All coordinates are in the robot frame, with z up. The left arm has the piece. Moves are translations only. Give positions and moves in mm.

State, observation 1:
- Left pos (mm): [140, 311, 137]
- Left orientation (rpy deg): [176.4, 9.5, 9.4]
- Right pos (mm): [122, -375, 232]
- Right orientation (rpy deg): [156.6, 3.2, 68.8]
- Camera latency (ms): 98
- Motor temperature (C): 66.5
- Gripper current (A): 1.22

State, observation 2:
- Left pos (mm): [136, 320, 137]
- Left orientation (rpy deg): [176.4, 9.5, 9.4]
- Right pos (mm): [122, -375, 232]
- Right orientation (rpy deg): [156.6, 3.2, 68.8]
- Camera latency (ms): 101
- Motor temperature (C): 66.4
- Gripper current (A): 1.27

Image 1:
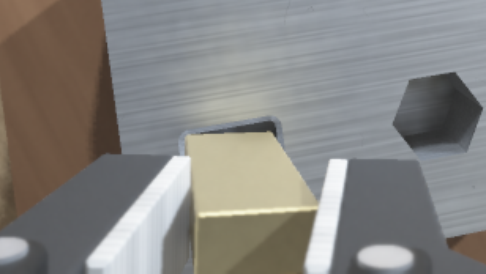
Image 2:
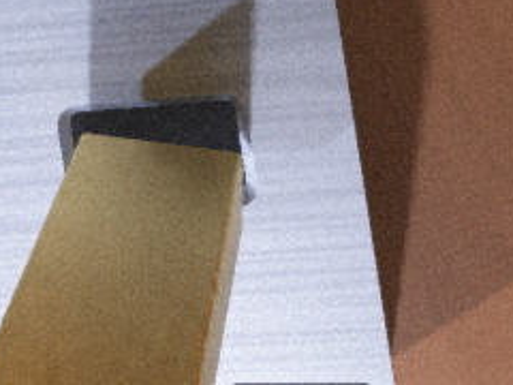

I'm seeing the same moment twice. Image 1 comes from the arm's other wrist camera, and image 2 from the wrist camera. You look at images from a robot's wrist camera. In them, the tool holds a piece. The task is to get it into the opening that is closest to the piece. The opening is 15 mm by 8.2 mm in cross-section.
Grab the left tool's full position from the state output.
[136, 320, 137]
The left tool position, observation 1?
[140, 311, 137]
